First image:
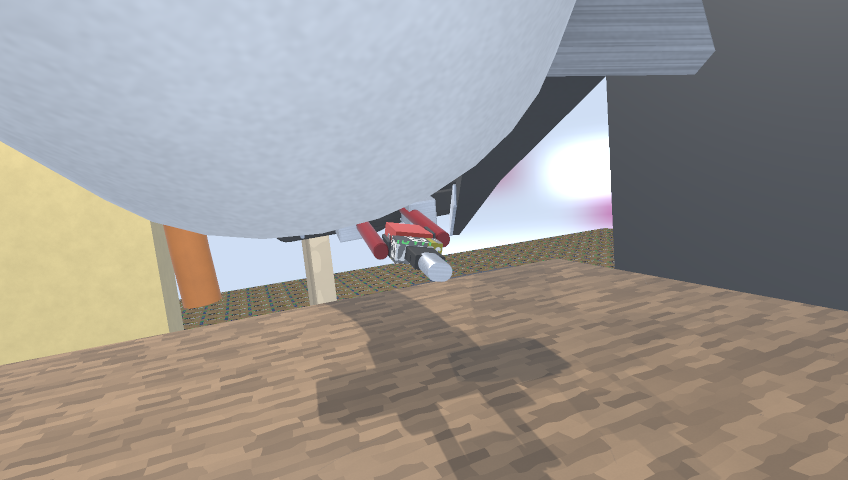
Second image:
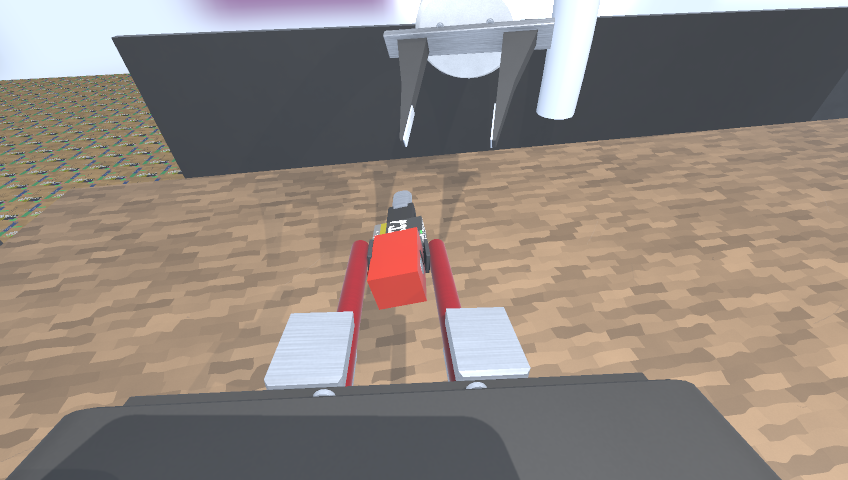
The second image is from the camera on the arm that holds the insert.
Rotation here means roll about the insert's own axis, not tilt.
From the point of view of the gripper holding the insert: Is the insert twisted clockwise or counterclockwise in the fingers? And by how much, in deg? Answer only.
counterclockwise, 15 degrees

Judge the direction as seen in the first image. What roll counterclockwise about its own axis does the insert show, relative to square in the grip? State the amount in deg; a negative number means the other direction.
-15

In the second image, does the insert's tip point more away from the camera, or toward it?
away
